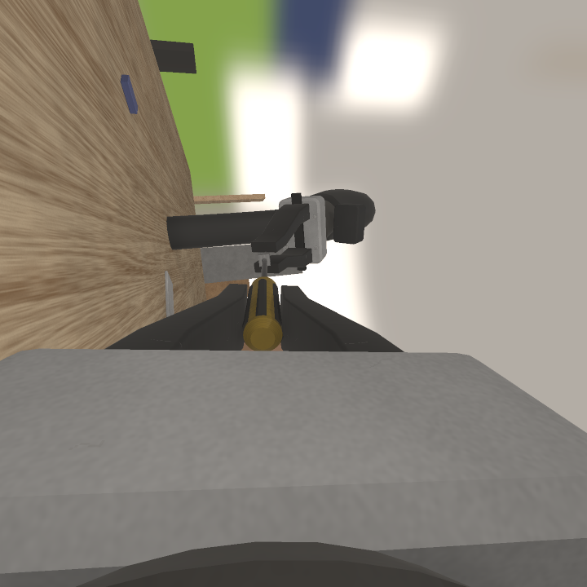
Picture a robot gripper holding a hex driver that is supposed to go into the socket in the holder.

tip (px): [264, 262]
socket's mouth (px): [264, 260]
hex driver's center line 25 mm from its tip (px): [264, 271]
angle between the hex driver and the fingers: 5.1°
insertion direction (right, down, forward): [-0.09, -0.39, 0.92]
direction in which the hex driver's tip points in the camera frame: [-0.09, -0.33, 0.94]
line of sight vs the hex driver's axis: 13.5°
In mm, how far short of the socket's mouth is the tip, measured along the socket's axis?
Can't tell exactly at this size: about 8 to 33 mm. A closer look would help.
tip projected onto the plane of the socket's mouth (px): [264, 258]
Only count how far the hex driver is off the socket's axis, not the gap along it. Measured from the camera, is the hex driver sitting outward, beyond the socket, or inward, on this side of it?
Inward
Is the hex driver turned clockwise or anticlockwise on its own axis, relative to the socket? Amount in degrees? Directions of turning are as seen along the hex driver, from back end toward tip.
Hard to tell from this view: probably between 23.0° clockwise and 24.0° anticlockwise. A closer look or another angle would help.
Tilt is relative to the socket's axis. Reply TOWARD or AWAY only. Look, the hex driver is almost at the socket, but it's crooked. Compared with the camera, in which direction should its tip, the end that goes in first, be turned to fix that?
TOWARD
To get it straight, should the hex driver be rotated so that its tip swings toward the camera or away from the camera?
Toward the camera
